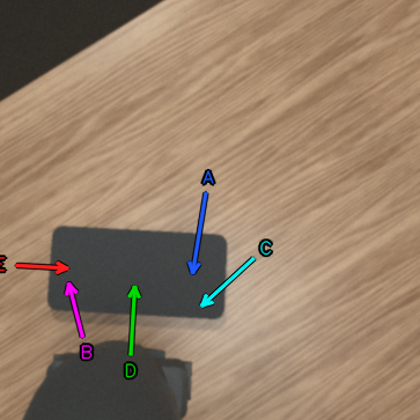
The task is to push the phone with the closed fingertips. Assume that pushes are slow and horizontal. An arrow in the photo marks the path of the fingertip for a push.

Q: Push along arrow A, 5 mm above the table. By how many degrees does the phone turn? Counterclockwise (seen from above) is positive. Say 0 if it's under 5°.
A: -23
